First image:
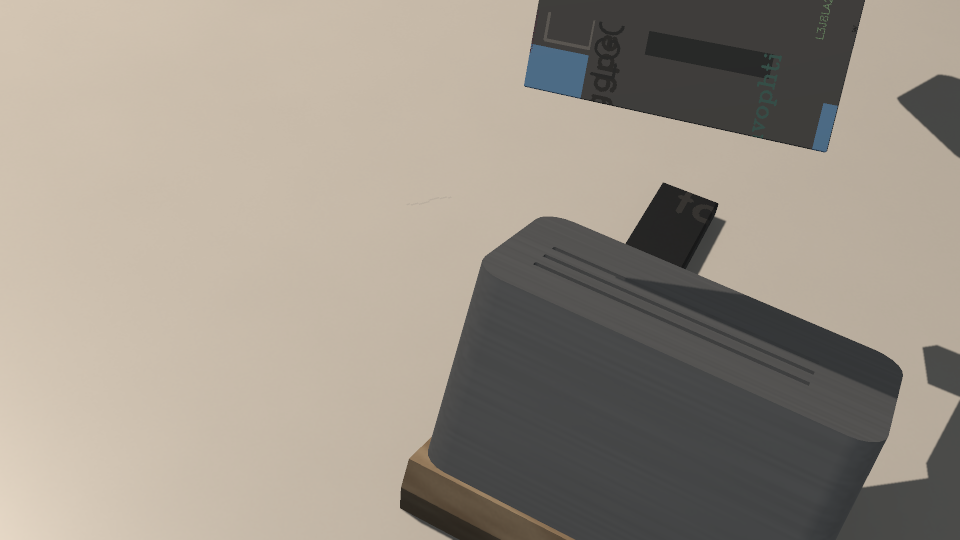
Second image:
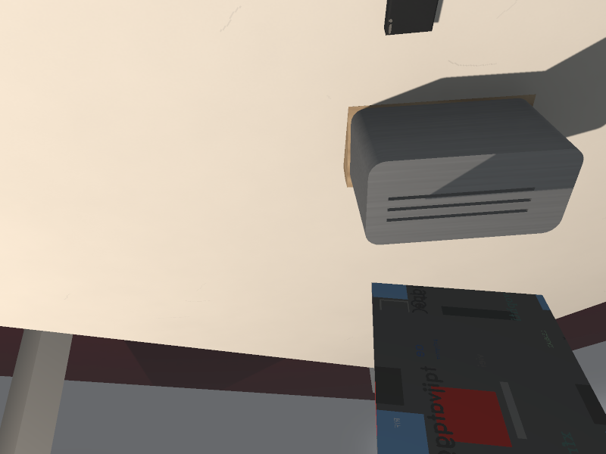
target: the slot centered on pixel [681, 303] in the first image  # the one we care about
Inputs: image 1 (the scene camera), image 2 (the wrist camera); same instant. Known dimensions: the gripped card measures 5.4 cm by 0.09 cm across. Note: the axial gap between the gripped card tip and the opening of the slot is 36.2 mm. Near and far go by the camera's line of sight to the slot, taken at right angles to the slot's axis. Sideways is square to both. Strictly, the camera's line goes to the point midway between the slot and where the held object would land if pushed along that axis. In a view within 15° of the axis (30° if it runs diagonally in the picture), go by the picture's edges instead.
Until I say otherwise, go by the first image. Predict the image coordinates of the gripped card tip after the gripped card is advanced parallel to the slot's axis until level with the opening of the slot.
(604,299)
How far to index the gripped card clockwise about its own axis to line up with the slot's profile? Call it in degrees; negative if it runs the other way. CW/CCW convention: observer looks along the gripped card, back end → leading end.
-3
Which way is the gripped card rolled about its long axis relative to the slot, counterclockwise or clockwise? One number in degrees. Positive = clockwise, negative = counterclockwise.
3
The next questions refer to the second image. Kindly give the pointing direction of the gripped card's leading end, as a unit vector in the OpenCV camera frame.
[0.11, -0.50, 0.86]
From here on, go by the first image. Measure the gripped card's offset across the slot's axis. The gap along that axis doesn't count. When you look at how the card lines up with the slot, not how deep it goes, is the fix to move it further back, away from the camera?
Yes
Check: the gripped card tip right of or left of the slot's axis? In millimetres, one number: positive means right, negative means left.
-13.6
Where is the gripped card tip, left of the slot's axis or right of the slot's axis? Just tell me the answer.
left
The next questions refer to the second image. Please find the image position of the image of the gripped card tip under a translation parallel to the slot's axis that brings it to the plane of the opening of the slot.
(426,221)
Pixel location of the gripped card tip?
(455,289)
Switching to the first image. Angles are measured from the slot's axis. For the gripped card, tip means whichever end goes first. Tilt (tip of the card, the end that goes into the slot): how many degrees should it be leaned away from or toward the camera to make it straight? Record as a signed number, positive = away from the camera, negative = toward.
9°
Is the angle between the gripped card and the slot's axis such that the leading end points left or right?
right
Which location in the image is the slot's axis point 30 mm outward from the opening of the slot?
(735,160)
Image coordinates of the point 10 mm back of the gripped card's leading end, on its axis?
(679,59)
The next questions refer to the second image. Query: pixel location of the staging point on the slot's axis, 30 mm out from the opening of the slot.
(492,246)
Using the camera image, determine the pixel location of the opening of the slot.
(461,194)
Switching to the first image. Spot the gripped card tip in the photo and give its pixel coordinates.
(667,117)
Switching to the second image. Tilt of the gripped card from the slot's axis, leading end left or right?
right
